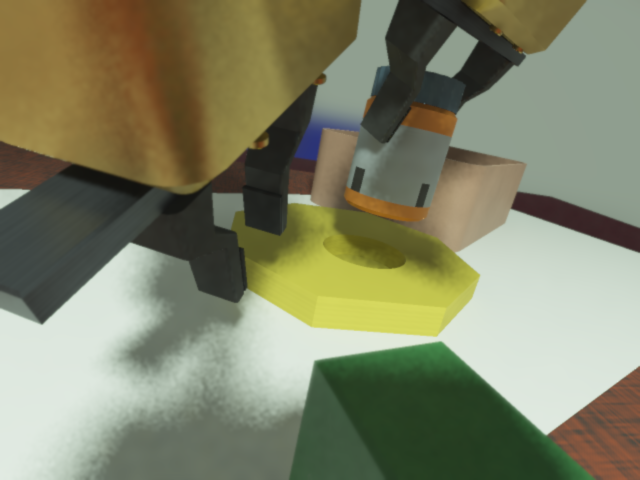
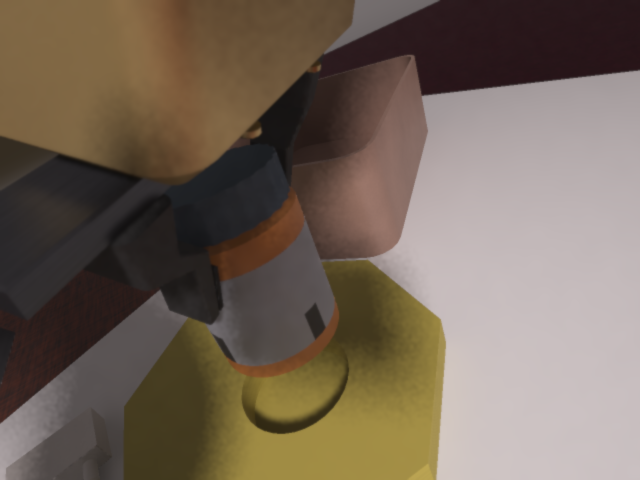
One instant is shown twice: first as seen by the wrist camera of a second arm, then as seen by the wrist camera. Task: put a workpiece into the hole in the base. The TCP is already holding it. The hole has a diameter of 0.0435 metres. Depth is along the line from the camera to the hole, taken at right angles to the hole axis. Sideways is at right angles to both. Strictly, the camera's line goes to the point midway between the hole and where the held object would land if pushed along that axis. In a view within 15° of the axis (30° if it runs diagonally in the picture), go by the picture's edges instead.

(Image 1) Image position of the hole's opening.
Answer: [364, 250]
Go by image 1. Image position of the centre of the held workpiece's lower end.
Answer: [383, 209]
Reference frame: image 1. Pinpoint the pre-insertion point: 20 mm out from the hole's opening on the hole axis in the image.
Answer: [373, 213]
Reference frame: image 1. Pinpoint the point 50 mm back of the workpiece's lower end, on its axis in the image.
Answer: [412, 104]
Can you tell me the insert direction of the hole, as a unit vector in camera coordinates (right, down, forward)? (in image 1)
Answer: [-0.18, 0.92, 0.34]
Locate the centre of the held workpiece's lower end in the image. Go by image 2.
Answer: [283, 330]
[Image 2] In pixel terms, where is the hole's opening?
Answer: [294, 377]
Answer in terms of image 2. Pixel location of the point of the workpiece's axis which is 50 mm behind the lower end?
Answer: [225, 209]
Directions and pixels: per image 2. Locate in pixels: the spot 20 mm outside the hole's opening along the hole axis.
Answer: [274, 343]
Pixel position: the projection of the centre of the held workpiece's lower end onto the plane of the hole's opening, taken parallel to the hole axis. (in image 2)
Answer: [305, 370]
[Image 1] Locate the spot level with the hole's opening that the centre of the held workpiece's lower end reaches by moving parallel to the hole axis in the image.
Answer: [373, 251]
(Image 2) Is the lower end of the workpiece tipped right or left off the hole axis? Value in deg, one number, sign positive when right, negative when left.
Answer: -3
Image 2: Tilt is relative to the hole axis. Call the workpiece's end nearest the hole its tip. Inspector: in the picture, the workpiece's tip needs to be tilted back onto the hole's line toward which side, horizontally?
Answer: Right
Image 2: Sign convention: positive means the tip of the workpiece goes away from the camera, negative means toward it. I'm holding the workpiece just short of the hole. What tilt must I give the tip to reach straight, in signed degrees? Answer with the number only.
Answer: 2
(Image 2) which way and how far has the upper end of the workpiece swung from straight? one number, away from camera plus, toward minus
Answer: +2°
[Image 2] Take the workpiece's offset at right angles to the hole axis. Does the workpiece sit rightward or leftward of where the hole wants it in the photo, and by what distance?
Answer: Rightward, 4.9 mm
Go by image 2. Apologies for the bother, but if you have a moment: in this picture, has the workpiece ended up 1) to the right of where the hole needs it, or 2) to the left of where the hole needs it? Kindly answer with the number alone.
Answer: 1
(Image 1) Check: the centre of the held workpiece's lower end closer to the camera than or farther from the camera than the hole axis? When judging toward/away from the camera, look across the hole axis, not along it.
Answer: Farther
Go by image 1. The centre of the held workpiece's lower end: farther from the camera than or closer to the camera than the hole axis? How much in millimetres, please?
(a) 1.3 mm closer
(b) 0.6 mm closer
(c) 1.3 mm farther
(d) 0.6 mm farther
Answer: c
